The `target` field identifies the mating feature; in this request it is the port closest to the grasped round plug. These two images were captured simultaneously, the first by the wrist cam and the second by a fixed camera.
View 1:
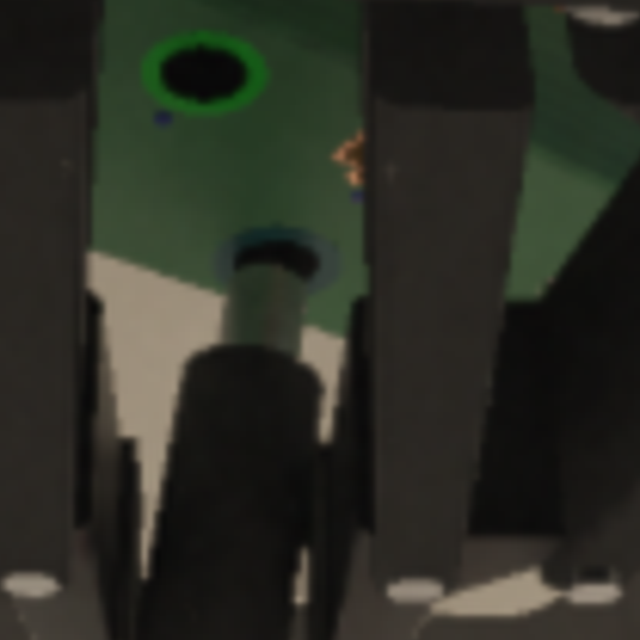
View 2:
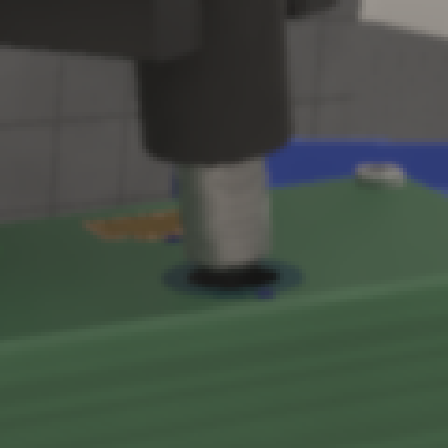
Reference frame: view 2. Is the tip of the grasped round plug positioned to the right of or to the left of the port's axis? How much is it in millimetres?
0.5 mm left

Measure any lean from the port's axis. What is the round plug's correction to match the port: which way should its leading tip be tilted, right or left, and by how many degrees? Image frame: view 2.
Left, 4 degrees

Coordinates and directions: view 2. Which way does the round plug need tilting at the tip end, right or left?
Left

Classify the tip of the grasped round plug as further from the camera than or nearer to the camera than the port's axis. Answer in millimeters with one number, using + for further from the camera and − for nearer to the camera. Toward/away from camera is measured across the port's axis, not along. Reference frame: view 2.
-0.7

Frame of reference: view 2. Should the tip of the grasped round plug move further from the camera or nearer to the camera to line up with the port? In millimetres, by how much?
0.7 mm further

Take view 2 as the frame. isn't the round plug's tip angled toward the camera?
no

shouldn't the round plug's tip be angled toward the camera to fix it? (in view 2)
yes

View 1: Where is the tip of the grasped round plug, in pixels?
[269, 278]

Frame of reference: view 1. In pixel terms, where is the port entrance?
[276, 264]

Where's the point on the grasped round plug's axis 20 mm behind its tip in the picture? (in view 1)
[245, 428]

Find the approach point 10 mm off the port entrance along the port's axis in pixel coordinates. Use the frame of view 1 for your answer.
[277, 336]

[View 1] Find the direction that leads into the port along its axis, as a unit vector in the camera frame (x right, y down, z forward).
[0.01, -0.93, 0.37]

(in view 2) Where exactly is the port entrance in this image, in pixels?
[233, 277]

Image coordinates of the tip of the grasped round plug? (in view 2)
[228, 260]

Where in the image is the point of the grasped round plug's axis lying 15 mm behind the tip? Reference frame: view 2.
[217, 129]

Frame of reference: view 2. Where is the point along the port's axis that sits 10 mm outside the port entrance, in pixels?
[231, 186]

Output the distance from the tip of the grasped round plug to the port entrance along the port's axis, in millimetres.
2.0

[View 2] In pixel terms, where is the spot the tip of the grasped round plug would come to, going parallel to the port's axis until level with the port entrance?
[228, 279]

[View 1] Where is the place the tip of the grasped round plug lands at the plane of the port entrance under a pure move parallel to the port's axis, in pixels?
[269, 264]

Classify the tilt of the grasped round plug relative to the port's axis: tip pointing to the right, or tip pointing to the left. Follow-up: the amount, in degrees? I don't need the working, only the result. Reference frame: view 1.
8 degrees right

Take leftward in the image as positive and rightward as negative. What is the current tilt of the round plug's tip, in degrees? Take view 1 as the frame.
-8°
